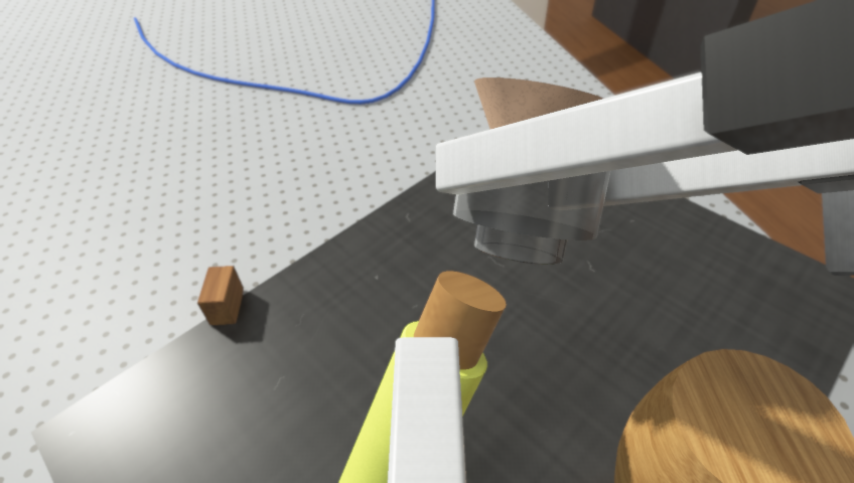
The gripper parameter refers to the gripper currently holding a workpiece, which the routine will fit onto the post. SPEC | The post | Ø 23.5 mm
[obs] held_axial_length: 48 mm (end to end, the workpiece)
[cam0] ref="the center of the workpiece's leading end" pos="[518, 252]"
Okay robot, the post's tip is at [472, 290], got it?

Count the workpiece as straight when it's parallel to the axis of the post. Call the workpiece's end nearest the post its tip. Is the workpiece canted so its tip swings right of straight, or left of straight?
Right
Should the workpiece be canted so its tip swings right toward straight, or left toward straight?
Left
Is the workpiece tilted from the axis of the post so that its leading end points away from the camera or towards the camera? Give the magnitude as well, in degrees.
5.4 deg towards
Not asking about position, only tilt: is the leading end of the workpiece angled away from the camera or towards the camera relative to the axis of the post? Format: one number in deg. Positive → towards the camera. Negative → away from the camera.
5.4
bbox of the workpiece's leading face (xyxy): [474, 242, 563, 264]
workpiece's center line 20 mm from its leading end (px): [529, 189]
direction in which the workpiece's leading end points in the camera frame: [-0.14, 0.97, 0.19]
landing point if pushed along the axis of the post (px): [495, 298]
